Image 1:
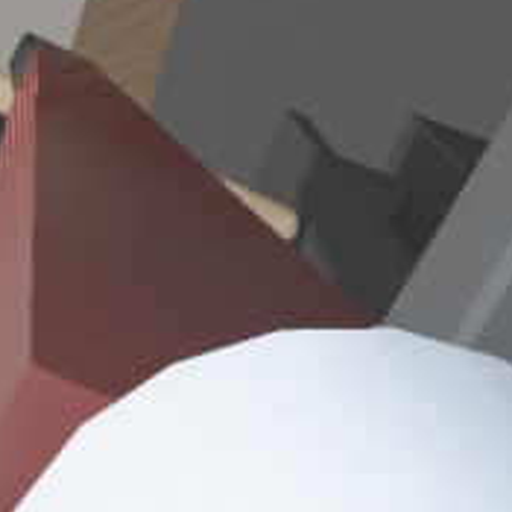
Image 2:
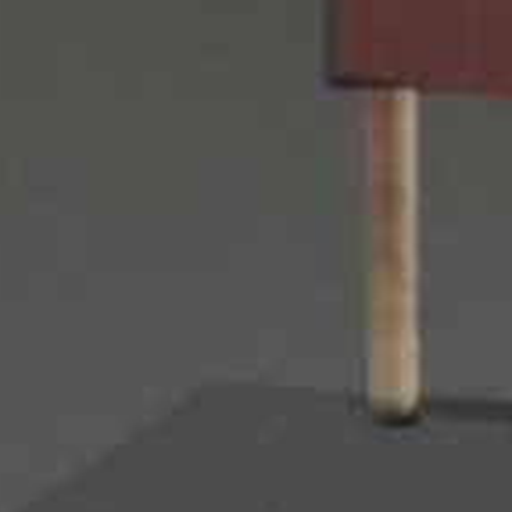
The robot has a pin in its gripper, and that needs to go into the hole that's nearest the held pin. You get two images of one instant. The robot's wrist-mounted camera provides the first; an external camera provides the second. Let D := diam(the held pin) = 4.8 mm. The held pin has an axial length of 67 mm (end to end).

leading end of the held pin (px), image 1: (295, 231)
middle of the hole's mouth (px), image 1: (294, 241)
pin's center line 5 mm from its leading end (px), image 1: (262, 215)
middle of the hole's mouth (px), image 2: (395, 421)
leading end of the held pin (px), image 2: (392, 416)
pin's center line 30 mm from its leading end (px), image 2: (391, 111)
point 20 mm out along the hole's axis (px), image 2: (393, 221)
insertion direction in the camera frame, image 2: [-0.01, 0.96, 0.27]
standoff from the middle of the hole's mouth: 0.2 mm
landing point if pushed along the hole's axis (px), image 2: (392, 418)
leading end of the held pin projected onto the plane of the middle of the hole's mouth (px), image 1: (296, 231)

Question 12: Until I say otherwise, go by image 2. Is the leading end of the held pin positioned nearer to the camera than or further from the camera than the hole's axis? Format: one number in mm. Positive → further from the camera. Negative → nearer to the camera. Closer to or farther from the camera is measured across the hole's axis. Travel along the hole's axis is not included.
1.3

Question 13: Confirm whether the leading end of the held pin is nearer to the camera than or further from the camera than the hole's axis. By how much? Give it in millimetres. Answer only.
further, 1.3 mm

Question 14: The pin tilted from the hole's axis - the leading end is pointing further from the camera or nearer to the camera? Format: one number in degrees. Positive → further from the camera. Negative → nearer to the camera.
-5
